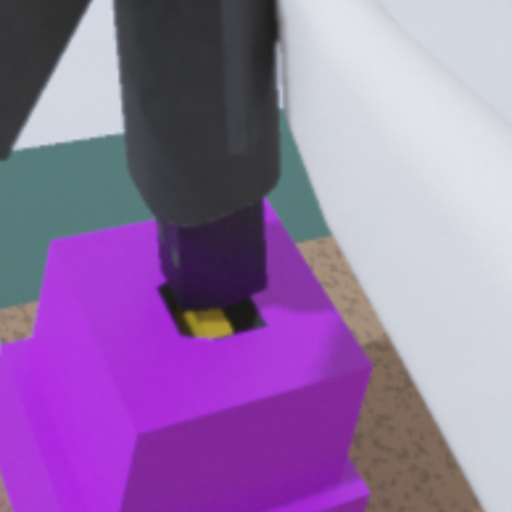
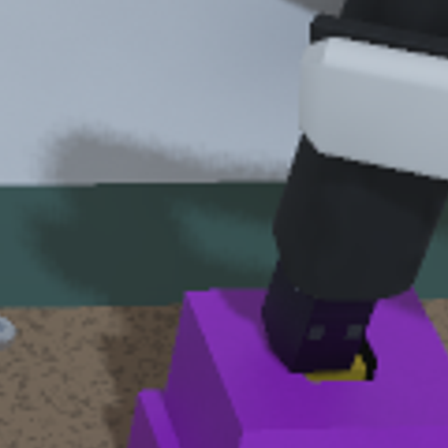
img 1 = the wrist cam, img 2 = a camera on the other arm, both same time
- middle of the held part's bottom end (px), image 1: (210, 276)
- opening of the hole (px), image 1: (209, 301)
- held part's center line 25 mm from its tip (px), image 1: (197, 46)
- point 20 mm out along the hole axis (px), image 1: (255, 109)
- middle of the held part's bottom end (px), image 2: (311, 342)
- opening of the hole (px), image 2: (330, 355)
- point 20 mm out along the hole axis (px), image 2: (376, 167)
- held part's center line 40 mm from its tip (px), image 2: (427, 15)
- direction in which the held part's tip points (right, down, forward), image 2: [-0.07, 0.57, 0.82]
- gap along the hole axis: 1.0 mm
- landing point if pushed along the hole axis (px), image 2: (309, 351)
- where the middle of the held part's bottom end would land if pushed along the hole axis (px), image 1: (208, 285)
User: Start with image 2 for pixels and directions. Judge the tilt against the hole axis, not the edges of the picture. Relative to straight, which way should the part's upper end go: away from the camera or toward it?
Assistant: Its upper end should go away from the camera.
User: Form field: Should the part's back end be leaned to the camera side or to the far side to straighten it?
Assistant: The back end should be leaned 13° to the far side.
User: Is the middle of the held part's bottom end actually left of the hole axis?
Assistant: yes
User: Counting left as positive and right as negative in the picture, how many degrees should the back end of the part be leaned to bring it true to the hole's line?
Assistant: 4°
